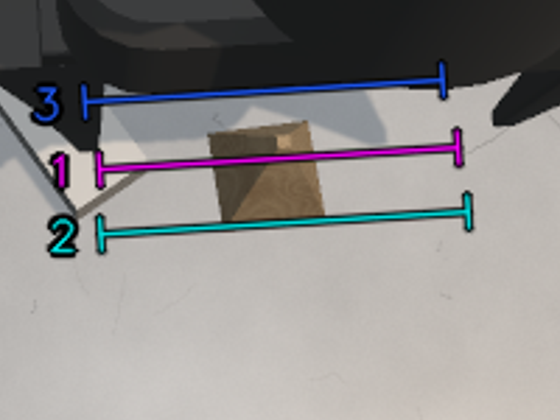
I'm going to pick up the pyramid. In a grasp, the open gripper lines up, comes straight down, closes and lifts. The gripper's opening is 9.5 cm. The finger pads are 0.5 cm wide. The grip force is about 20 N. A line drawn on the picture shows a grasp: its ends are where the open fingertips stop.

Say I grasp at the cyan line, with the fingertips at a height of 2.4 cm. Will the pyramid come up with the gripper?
No
